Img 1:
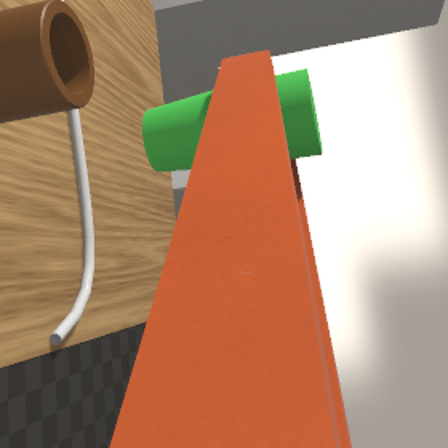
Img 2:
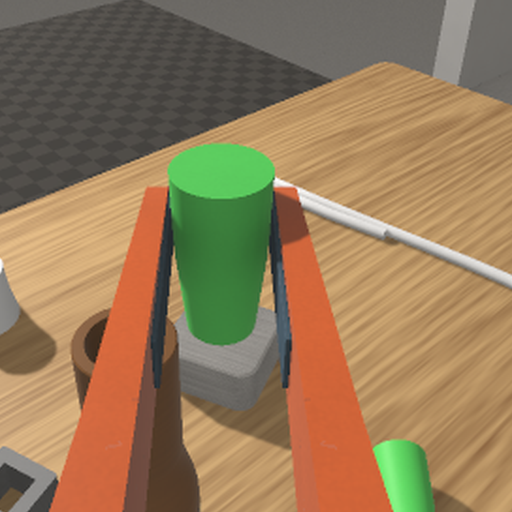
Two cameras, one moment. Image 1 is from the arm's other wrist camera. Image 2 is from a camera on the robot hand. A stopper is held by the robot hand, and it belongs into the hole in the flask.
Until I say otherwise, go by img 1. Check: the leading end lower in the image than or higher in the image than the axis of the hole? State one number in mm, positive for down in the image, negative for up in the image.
23

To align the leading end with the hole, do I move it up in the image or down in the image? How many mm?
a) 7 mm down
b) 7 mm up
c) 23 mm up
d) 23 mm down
c

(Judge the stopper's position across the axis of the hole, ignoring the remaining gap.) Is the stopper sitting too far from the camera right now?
Yes

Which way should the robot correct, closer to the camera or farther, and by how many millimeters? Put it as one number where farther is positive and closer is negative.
-5 mm
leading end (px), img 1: (153, 140)
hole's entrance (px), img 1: (70, 53)
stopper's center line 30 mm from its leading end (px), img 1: (280, 117)
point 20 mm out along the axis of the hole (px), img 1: (155, 36)
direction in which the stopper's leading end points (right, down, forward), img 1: [-0.98, 0.18, 0.12]
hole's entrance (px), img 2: (124, 340)
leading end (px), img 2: (221, 320)
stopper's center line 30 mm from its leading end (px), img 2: (221, 204)
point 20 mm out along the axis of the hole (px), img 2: (117, 274)
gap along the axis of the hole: 13 mm
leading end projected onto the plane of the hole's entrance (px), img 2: (221, 363)
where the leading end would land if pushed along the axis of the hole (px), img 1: (100, 150)
